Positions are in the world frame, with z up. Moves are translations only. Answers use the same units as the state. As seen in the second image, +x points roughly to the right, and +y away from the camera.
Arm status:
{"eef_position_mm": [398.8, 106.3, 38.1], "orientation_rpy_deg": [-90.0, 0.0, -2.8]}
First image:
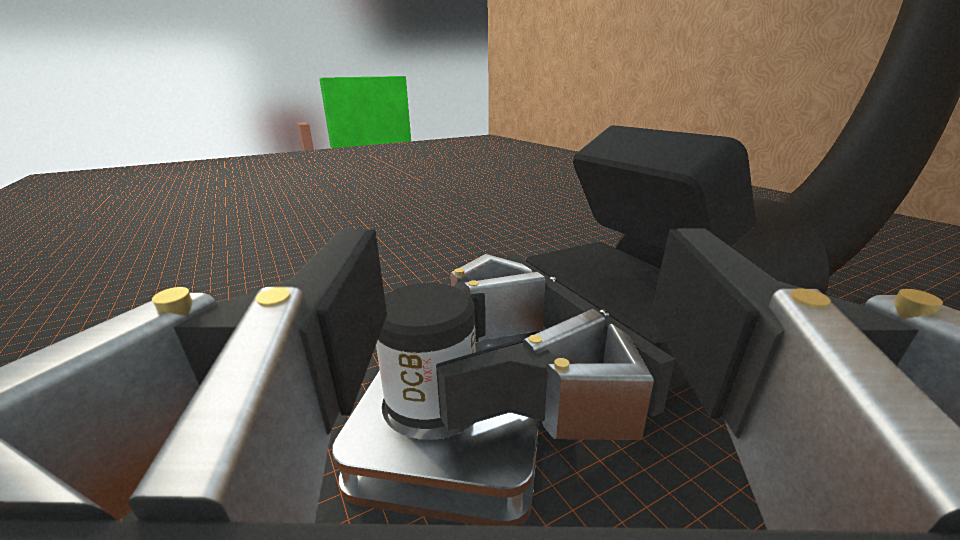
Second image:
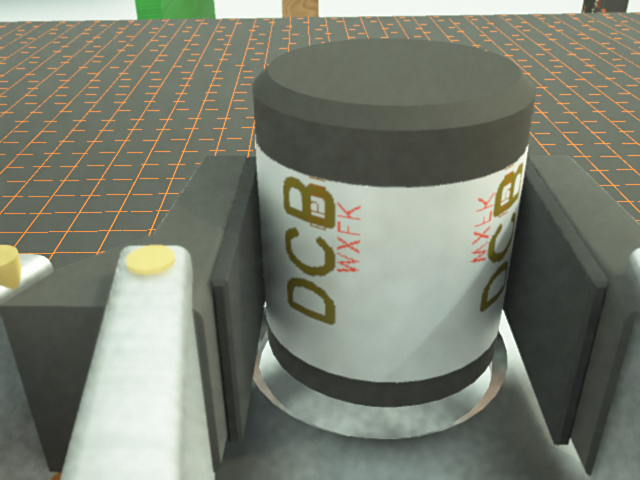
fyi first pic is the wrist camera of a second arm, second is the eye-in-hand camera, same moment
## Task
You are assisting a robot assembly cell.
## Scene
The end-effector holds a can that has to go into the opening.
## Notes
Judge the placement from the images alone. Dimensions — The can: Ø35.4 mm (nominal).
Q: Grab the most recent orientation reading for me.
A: [-90.0, 0.0, -2.8]
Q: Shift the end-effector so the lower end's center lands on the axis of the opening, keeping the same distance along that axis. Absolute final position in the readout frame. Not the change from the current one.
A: [397.9, 105.4, 38.1]
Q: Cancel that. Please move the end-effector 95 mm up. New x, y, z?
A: [398.8, 106.3, 133.1]
